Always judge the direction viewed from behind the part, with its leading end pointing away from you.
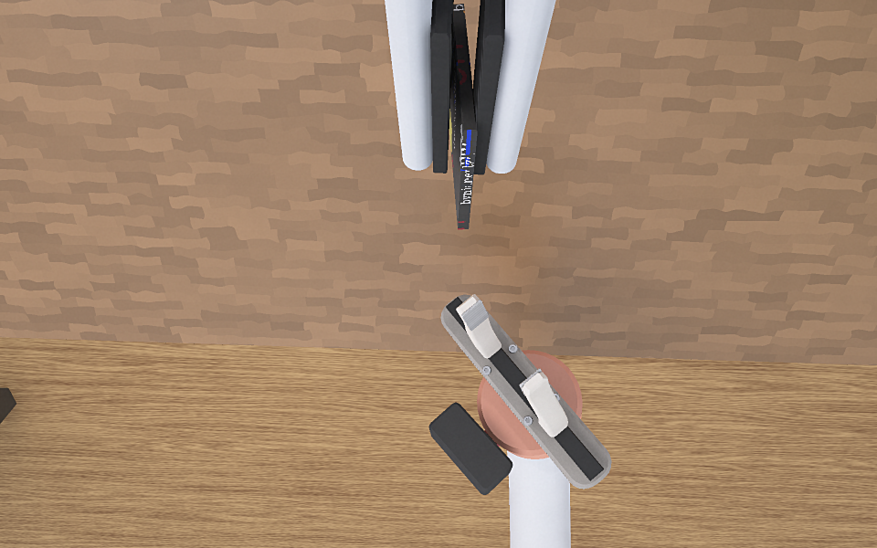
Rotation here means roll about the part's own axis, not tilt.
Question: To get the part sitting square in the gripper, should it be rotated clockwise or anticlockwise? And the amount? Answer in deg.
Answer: 6° clockwise
